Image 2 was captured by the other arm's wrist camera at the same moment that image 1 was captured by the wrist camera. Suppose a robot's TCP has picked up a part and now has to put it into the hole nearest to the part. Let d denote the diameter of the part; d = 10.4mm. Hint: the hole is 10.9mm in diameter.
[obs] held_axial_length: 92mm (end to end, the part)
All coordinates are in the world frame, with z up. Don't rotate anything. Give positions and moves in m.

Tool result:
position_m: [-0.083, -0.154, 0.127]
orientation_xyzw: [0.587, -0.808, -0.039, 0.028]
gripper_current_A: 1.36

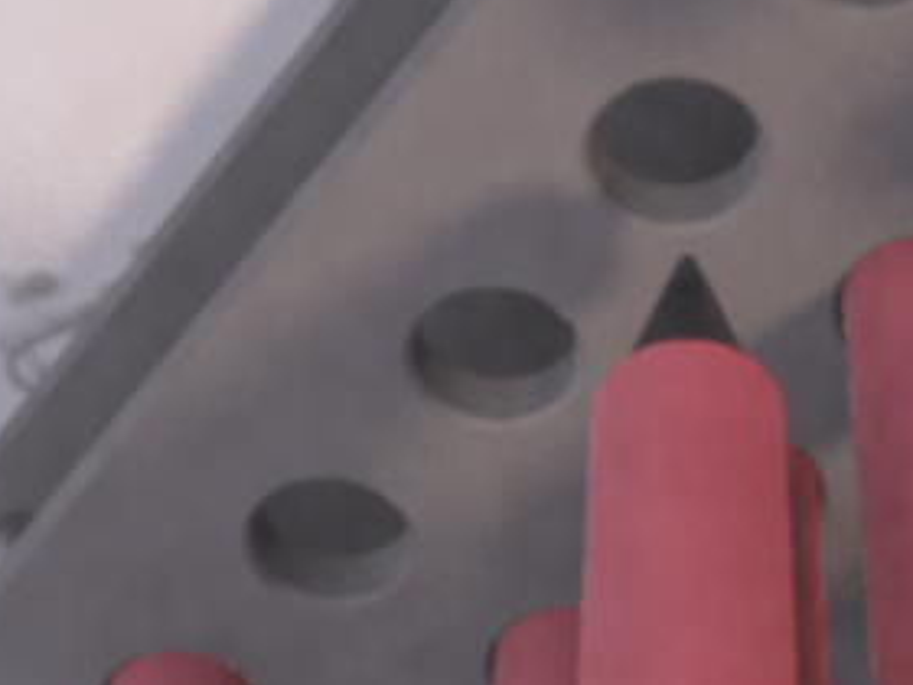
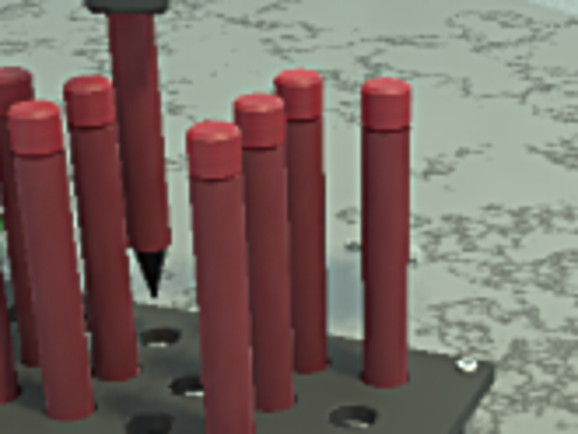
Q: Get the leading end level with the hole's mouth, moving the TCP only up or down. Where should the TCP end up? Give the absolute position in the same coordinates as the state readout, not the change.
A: [-0.083, -0.154, 0.117]
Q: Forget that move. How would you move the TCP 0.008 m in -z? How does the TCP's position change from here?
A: [0.000, 0.000, -0.008]
